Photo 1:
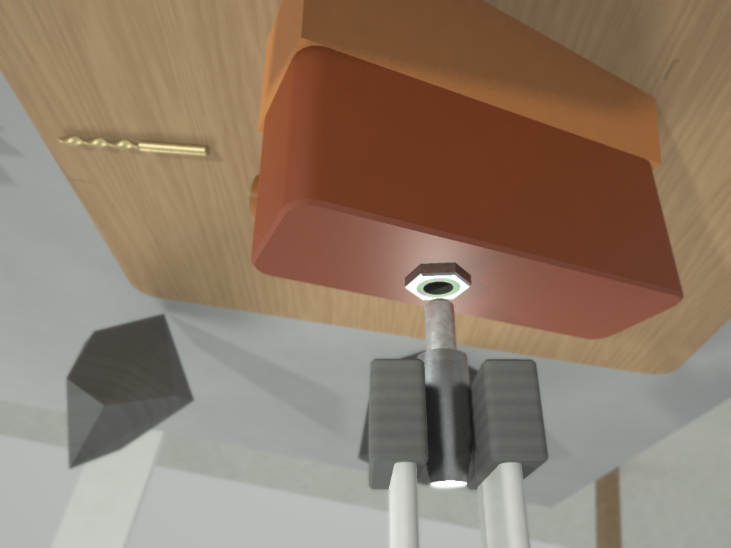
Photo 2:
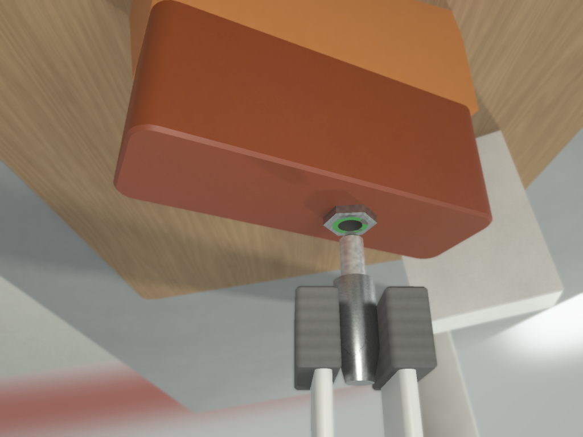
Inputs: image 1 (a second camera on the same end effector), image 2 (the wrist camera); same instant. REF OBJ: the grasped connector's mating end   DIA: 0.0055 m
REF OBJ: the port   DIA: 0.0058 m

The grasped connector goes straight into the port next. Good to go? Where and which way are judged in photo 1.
Yes. It's lined up and straight, so guide it straight in.
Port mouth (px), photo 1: (438, 288)
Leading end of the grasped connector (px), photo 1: (438, 302)
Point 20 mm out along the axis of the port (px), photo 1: (443, 389)
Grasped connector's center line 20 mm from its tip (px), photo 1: (444, 406)
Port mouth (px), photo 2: (350, 225)
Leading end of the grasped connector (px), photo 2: (350, 237)
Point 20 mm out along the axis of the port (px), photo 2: (355, 307)
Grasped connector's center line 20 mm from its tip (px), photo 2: (356, 321)
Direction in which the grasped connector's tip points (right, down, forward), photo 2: [0.00, -0.88, 0.48]
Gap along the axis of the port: 3 mm
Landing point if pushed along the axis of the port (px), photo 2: (350, 225)
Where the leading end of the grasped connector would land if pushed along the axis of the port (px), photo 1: (438, 287)
